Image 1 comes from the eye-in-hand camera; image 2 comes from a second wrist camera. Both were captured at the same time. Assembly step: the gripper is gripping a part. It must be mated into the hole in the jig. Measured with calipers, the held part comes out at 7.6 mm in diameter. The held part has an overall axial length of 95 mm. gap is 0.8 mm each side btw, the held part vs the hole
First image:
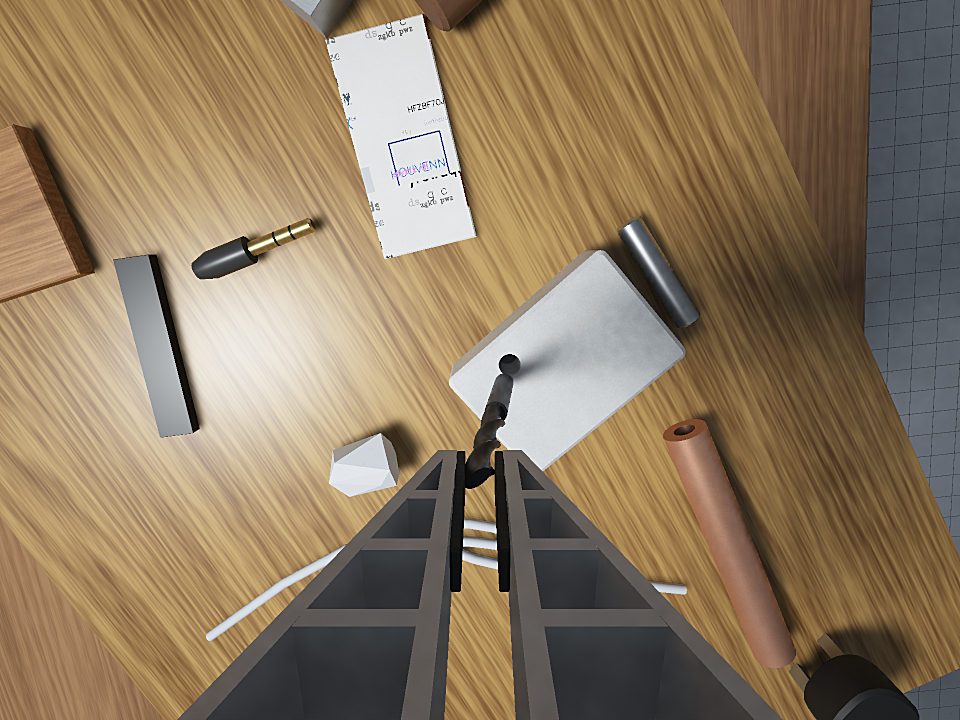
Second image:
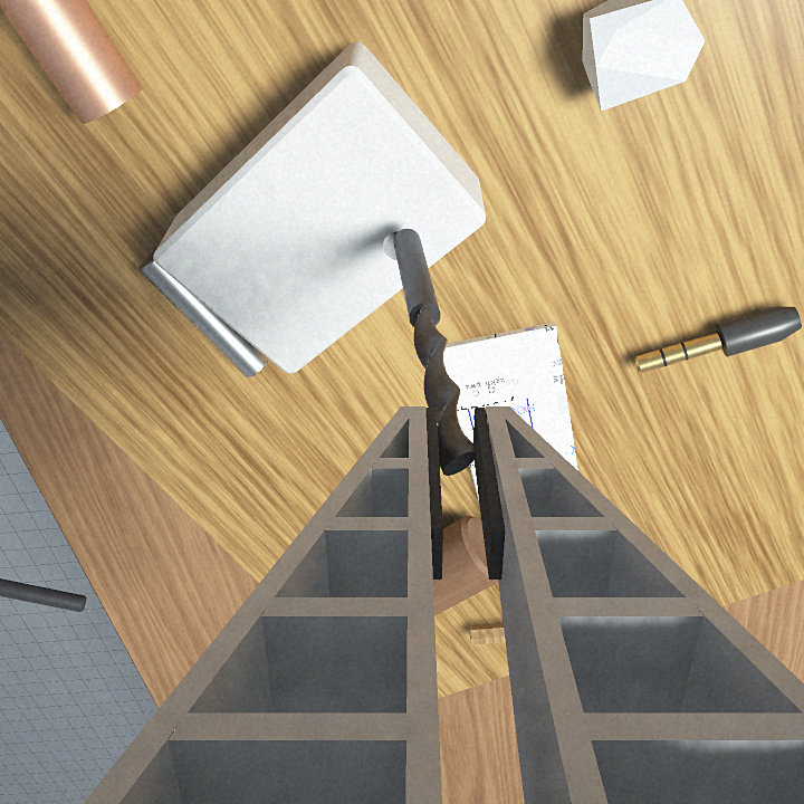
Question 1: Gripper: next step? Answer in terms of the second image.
Tilt the part's rear end 6° left, pivoting on its leading end. Move the part 0.0024 m left and 0.0055 m away from the camera. Then guide it straight in.
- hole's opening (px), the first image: (509, 364)
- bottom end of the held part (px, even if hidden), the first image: (504, 382)
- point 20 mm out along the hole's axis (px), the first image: (512, 376)
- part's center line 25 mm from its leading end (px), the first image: (499, 398)
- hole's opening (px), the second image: (398, 246)
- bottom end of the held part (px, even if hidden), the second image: (406, 240)
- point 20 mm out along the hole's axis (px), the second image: (397, 278)
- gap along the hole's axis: 0.0075 m
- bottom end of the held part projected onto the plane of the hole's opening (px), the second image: (406, 228)
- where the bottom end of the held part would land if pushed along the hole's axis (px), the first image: (503, 377)
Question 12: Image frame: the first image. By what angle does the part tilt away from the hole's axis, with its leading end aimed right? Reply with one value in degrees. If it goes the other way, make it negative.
6
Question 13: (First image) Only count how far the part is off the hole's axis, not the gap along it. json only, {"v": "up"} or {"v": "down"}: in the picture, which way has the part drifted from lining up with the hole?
{"v": "down"}
